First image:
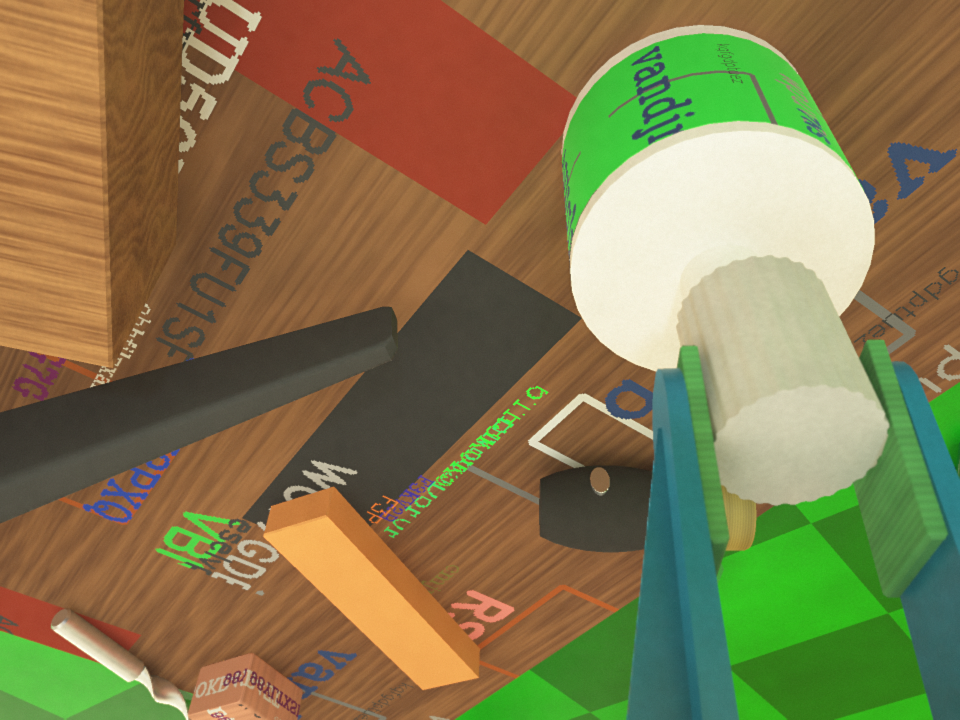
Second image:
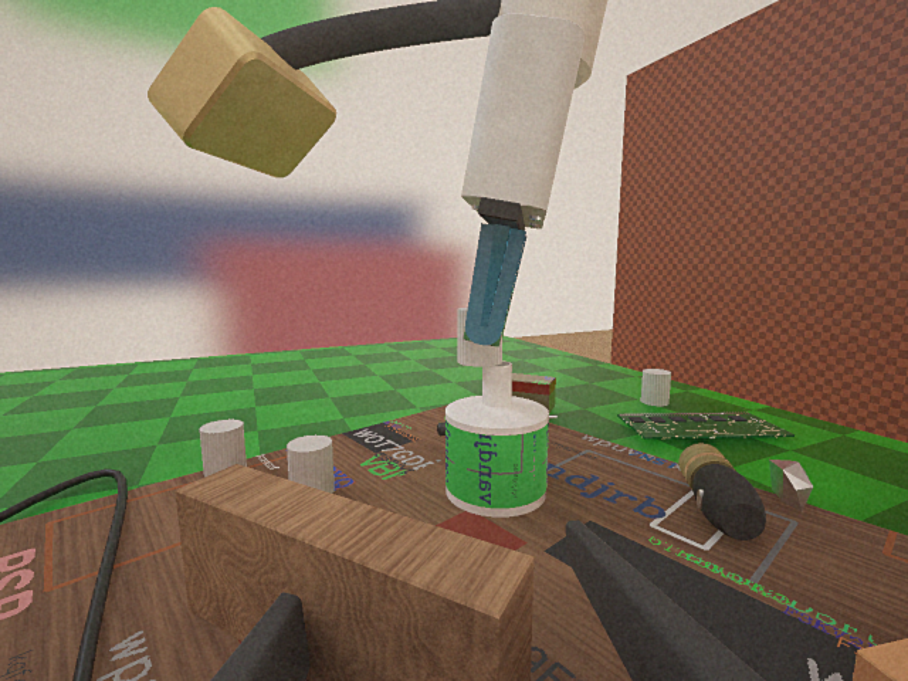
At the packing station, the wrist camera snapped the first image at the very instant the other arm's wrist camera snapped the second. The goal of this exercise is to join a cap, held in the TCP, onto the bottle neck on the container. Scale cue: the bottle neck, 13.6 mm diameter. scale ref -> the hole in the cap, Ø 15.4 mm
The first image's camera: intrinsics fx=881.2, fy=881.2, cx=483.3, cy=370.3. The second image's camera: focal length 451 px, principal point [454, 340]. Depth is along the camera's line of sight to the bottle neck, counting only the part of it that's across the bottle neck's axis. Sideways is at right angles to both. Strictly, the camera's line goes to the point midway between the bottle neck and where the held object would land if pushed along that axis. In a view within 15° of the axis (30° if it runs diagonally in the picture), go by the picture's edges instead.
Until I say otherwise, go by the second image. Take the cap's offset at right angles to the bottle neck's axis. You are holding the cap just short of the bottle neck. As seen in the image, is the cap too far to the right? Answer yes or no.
No
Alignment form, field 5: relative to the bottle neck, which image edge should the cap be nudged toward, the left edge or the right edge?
Right edge
